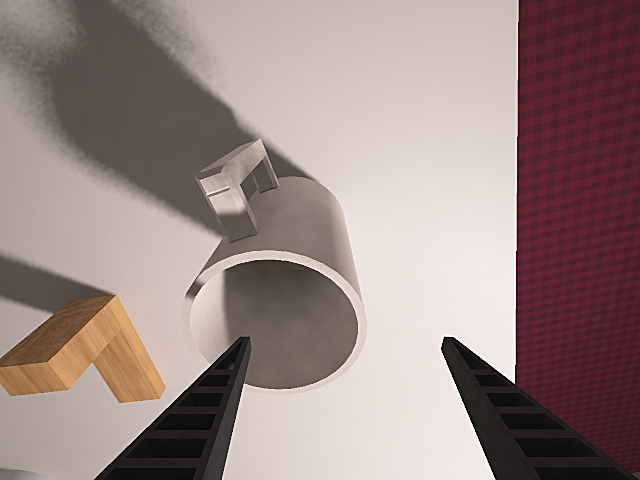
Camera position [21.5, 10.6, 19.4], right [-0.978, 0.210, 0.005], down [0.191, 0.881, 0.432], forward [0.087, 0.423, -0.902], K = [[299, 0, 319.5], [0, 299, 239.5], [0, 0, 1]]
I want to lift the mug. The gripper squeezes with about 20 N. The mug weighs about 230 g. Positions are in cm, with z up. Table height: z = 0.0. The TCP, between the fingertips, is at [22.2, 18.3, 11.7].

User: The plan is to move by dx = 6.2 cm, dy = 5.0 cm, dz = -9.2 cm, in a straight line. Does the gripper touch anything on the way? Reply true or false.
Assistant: true
